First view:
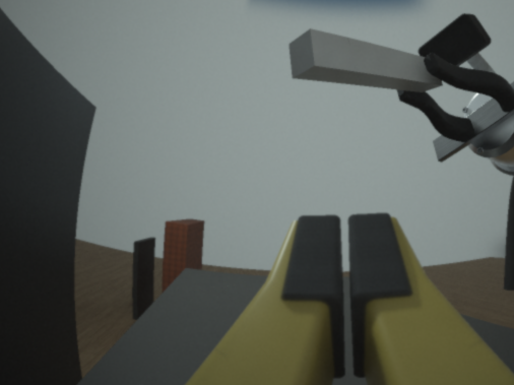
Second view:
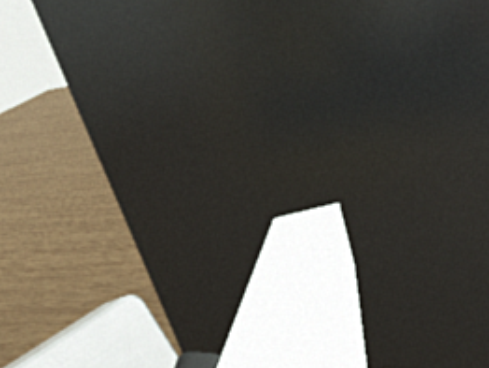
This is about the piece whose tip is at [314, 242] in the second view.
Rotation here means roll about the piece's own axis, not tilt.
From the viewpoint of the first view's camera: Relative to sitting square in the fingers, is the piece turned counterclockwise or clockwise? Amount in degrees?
Clockwise, 19 degrees
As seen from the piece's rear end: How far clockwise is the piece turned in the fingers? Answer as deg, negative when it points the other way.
-19
